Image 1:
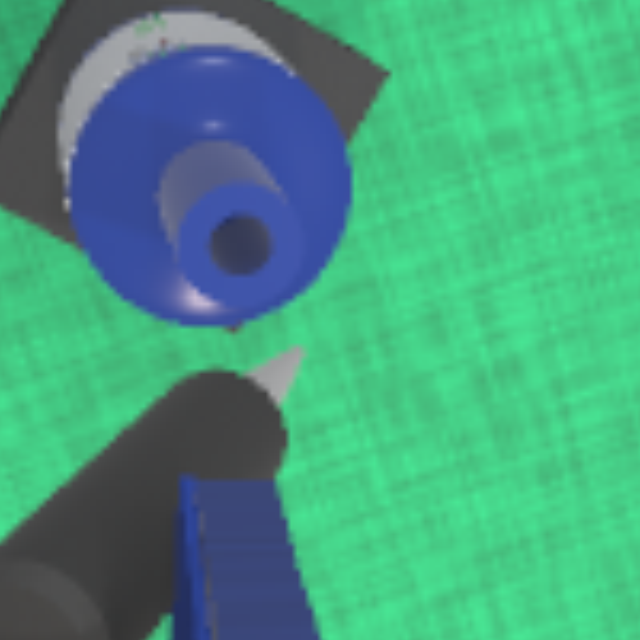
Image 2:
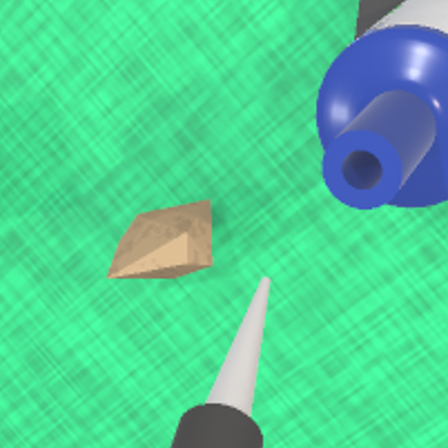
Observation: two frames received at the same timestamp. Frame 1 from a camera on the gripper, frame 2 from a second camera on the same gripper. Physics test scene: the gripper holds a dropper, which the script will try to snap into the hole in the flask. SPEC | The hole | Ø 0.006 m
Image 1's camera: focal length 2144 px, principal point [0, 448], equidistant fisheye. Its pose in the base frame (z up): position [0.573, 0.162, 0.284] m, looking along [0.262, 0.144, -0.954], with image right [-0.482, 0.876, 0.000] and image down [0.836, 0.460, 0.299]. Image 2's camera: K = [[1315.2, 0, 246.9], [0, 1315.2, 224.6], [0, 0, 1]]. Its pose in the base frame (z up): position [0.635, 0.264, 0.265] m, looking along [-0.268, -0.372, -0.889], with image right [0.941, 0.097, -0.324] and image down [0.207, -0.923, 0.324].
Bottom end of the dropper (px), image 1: [297, 353]
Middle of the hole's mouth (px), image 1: [240, 245]
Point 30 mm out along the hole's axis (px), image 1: [281, 323]
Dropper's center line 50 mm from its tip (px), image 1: [101, 562]
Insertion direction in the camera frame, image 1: [0.00, -0.30, 0.95]
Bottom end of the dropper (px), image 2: [265, 280]
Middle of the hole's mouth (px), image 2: [361, 170]
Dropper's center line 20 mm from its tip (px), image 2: [229, 404]
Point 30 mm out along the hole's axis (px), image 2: [302, 239]
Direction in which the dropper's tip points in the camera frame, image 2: [0.20, -0.61, 0.76]
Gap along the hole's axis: 42.5 mm
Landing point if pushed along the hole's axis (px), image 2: [357, 174]
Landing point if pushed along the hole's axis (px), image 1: [236, 236]
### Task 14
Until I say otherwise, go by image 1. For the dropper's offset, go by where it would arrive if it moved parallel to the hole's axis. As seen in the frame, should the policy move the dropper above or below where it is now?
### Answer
Below
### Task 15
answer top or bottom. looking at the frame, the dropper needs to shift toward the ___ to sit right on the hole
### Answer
bottom
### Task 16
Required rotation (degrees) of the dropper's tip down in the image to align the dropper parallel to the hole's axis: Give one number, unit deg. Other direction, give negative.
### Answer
-1.2
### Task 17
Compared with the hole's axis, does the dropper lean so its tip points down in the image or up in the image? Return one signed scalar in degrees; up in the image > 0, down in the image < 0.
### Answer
-1.2
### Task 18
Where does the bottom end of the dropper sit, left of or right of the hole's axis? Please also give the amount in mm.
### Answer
Left, 0.4 mm
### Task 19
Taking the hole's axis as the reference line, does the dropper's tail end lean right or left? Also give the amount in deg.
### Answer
Left, 19.5°
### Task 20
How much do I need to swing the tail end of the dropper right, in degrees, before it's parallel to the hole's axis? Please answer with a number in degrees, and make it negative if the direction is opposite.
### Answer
19.5
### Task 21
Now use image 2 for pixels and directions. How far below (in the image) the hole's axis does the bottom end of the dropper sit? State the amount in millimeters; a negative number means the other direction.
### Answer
0.7
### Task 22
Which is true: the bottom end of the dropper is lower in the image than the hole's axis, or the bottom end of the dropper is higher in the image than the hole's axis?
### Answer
Lower
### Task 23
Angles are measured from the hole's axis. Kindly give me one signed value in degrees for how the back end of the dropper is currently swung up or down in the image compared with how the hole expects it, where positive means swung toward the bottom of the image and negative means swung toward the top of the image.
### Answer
+18.4°
